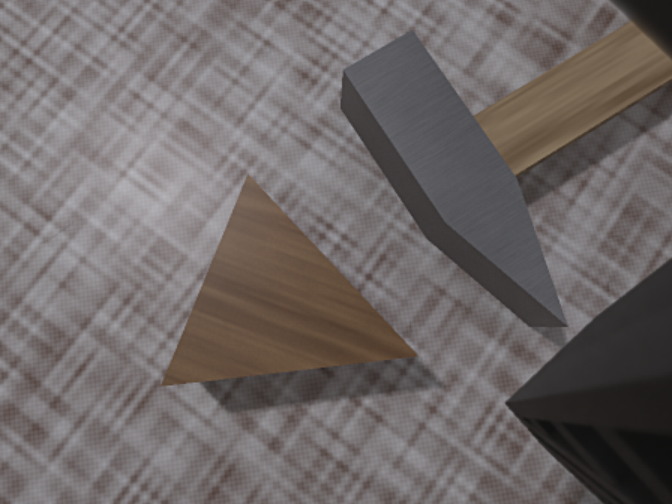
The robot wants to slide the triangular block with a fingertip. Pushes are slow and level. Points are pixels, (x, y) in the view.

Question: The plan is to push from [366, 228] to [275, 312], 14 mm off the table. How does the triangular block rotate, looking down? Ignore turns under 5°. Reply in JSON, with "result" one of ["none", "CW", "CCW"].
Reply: {"result": "none"}
